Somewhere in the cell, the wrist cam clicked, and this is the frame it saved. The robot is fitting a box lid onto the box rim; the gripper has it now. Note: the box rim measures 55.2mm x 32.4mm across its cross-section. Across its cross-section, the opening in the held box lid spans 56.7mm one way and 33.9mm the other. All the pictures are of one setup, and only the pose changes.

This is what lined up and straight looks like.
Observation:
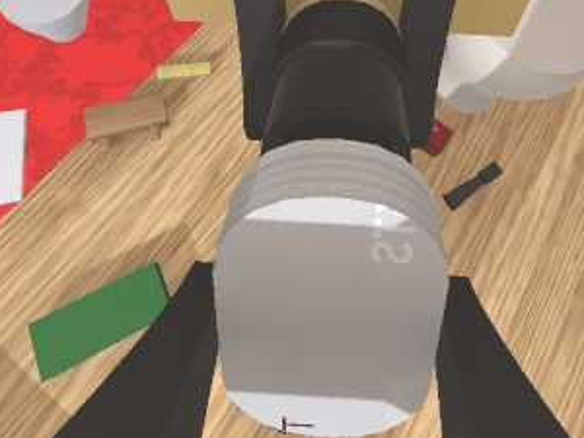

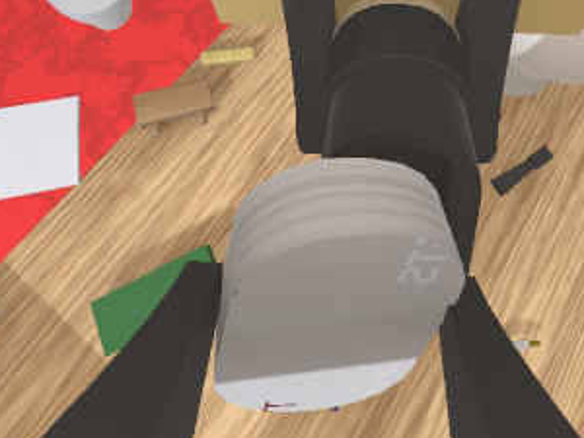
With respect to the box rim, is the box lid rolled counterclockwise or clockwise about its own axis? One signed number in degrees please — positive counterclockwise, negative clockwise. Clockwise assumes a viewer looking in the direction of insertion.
-13.3
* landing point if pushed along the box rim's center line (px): (328, 223)
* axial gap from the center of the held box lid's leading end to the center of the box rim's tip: 9 mm

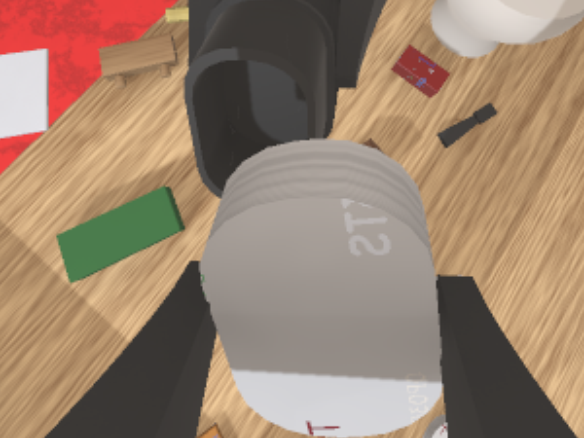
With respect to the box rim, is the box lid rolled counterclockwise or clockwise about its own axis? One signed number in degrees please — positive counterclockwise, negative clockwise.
8.9
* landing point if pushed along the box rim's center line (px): (344, 145)
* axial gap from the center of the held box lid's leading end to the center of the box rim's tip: 33 mm

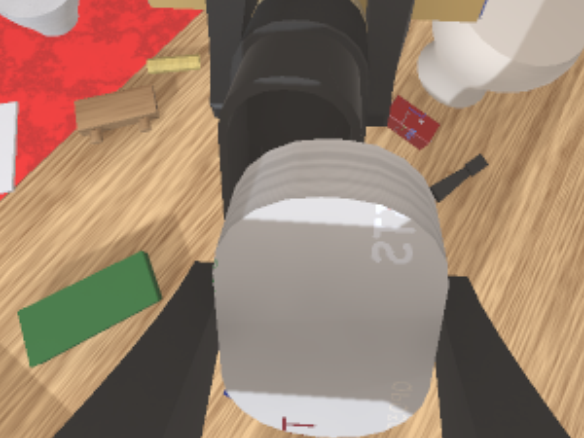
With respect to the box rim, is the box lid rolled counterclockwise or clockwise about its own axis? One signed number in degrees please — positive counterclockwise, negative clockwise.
0.0
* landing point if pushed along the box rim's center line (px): (334, 186)
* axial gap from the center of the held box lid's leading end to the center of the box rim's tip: 22 mm

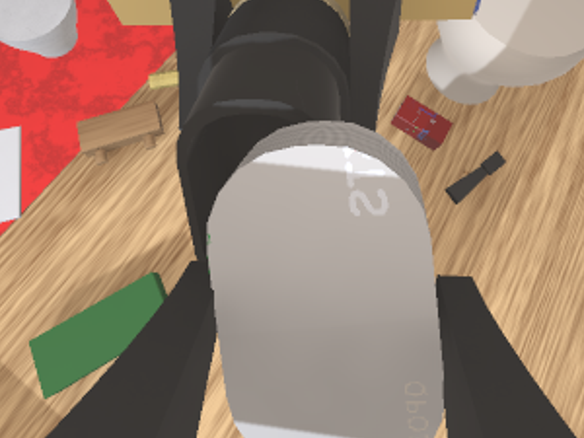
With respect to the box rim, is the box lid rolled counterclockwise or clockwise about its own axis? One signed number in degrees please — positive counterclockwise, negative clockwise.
5.2
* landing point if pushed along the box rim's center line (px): (334, 231)
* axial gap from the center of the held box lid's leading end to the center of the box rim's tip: 10 mm
